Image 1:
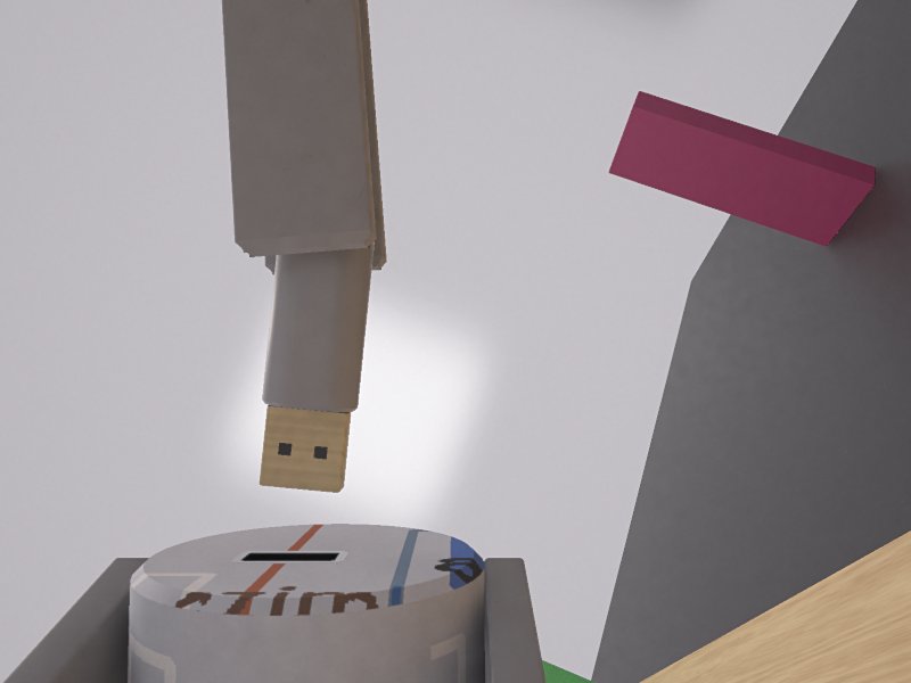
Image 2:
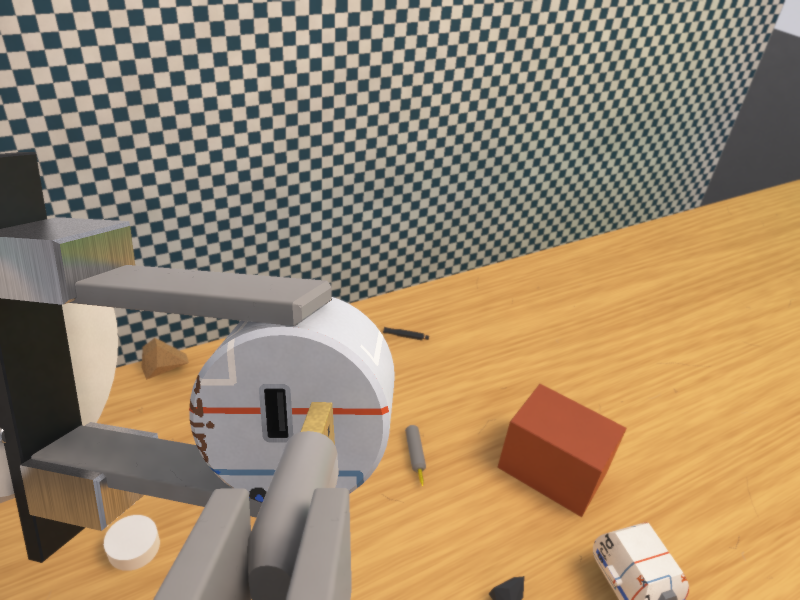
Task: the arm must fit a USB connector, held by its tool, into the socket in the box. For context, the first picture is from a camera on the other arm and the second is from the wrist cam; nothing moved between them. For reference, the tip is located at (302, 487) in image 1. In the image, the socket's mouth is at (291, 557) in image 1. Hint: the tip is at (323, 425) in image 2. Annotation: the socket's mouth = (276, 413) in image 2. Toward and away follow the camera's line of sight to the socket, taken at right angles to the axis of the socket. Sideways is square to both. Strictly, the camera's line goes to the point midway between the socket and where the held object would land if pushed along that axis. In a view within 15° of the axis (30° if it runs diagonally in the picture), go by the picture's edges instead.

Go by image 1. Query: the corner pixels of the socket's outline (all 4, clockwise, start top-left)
(239, 561), (249, 553), (340, 553), (334, 561)
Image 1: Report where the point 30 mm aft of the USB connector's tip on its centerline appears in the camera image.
(322, 288)
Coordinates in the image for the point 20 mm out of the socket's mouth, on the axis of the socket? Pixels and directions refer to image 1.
(293, 406)
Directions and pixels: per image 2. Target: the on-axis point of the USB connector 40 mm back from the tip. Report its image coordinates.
(277, 570)
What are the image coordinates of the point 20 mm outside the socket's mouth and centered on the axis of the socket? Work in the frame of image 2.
(254, 460)
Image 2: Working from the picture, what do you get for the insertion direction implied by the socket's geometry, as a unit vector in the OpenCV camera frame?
[0.03, -0.29, 0.96]
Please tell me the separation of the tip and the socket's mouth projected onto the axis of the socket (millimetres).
8 mm
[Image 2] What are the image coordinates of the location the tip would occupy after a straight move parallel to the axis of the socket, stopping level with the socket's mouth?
(328, 409)
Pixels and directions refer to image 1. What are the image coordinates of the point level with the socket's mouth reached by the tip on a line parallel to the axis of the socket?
(301, 538)
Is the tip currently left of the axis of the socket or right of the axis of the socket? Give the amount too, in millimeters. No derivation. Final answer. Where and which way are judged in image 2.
Right, 11 mm
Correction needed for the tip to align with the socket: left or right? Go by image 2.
Left
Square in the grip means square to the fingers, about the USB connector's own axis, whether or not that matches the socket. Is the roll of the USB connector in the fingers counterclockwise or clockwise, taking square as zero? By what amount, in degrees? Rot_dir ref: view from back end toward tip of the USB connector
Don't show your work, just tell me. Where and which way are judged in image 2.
Counterclockwise, 0.4°
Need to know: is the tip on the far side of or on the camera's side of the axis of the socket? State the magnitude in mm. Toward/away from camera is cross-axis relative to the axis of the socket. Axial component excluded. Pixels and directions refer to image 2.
Camera's side, 5 mm
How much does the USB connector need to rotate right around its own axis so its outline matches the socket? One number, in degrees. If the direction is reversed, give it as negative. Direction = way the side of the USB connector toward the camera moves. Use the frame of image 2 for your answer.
0.0
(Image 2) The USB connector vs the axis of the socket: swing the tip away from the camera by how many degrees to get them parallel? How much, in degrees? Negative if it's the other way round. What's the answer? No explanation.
+6.0
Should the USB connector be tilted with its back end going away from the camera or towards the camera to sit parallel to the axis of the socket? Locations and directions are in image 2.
Towards
